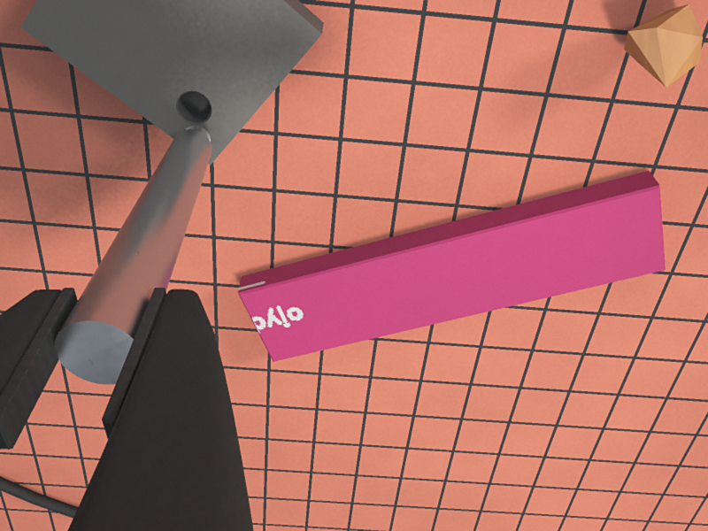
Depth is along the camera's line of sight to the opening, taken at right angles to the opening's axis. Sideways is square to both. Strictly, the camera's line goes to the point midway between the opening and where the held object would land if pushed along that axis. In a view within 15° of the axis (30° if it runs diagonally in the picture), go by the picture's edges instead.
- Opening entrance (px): (194, 108)
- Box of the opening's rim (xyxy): [177, 92, 210, 123]
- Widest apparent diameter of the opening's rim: 34 px
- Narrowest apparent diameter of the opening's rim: 29 px
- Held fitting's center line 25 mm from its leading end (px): (173, 190)
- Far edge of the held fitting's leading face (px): (191, 149)
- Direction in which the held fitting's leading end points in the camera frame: [0.01, -0.58, 0.81]
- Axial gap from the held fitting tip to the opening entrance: 2.7 mm
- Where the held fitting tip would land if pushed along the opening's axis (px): (198, 133)
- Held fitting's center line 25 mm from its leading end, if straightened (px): (173, 188)
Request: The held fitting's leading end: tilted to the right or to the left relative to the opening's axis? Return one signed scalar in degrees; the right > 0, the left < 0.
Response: 0
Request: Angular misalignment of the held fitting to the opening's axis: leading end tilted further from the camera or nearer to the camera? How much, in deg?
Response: 1° nearer
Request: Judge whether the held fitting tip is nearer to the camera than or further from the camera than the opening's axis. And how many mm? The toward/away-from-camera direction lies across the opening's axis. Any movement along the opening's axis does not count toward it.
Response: 5.4 mm further
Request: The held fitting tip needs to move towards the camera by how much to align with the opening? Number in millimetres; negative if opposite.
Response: 5.4
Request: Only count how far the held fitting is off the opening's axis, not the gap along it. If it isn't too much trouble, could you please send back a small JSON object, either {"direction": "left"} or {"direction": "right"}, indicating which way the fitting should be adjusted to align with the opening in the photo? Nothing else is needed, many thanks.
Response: {"direction": "left"}
